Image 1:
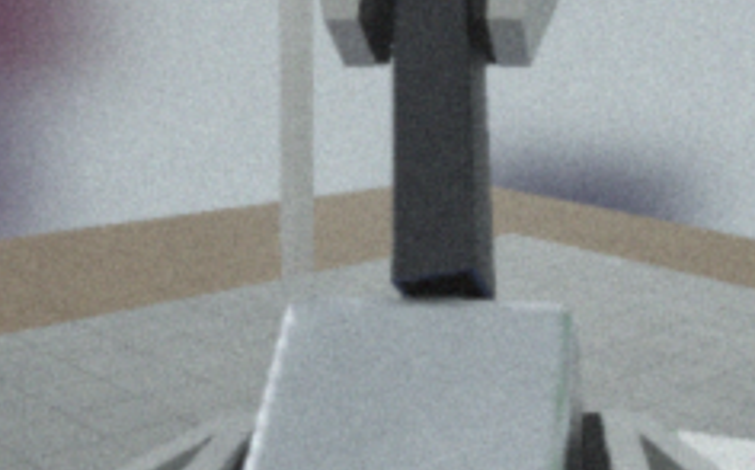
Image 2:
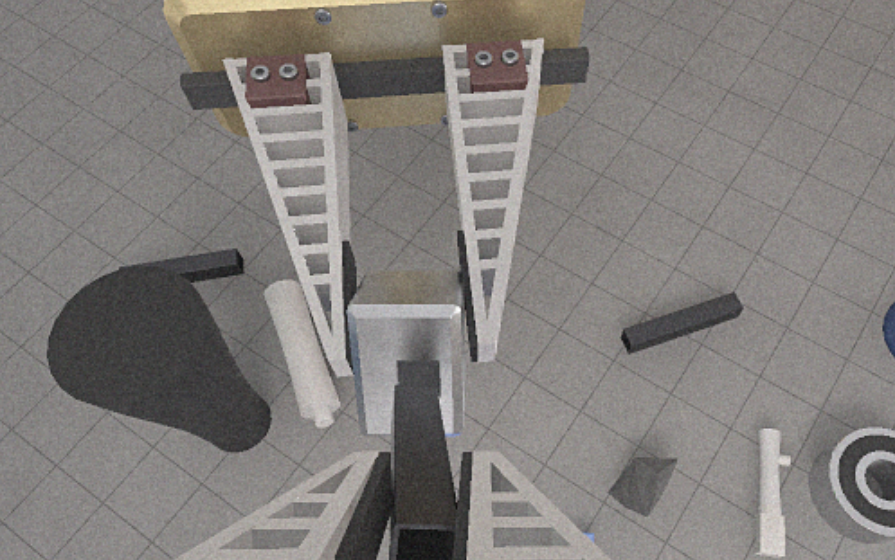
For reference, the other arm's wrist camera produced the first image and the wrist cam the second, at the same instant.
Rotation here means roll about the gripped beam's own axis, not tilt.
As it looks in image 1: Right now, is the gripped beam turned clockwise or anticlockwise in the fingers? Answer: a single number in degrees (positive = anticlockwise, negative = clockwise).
8
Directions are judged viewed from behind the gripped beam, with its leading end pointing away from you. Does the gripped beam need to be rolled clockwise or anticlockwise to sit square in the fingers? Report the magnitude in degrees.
anticlockwise, 8°
